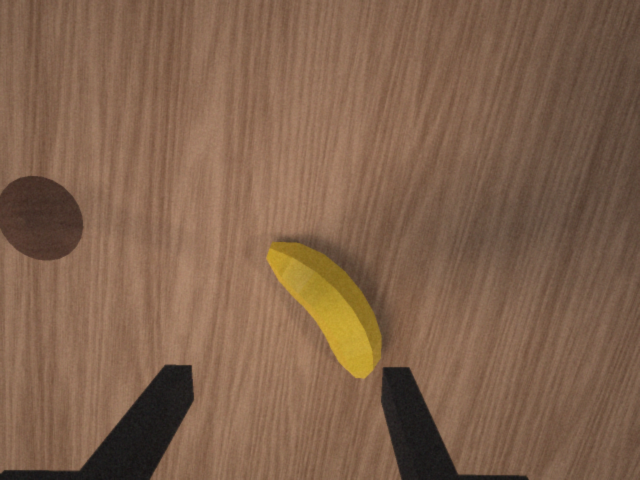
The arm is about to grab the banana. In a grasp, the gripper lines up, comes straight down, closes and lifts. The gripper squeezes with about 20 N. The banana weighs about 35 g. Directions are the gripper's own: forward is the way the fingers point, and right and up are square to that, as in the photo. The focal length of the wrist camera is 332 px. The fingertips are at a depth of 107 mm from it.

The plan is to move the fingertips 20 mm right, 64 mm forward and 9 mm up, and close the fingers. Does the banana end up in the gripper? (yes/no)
no

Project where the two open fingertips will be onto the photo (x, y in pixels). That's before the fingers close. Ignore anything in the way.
[278, 288] and [398, 289]

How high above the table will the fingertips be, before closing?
15 mm

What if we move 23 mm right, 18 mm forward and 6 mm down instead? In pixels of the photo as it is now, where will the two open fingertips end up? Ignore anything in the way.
[272, 367] and [432, 368]

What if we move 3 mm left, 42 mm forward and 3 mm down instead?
[222, 330] and [358, 332]

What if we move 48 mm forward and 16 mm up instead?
[230, 285] and [364, 287]

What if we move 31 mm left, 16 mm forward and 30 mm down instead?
[133, 424] and [290, 426]
